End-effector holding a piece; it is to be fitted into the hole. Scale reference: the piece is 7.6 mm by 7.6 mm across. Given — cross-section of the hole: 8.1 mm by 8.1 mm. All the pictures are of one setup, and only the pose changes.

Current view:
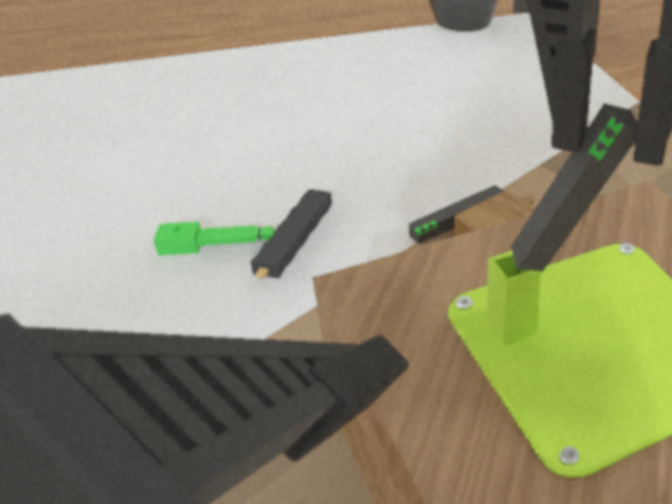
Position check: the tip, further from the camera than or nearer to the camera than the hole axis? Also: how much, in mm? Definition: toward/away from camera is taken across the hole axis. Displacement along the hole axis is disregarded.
4 mm nearer
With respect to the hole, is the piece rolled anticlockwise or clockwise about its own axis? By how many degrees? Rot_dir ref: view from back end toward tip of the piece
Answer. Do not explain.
11.6 degrees clockwise
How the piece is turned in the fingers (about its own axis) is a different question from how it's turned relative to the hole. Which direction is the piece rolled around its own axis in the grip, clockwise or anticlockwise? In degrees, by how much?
30.3 degrees anticlockwise
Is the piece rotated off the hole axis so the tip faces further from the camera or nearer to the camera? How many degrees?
5.6 degrees further

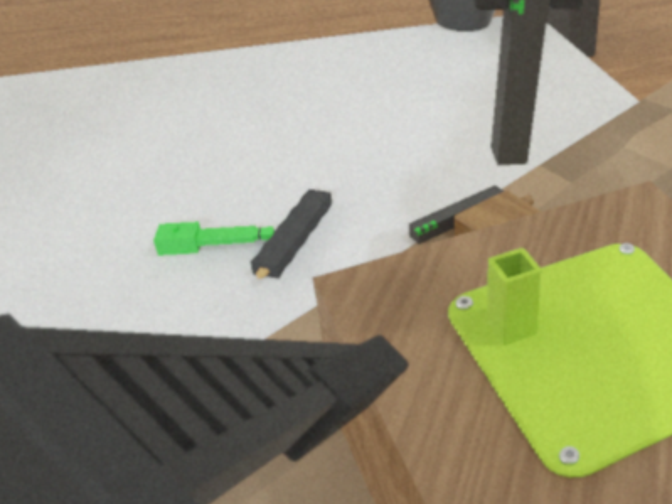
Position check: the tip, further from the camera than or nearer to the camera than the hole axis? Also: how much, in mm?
4 mm further
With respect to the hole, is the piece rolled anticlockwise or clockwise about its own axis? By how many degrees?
13.3 degrees clockwise
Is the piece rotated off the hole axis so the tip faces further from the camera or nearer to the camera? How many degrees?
3.6 degrees further
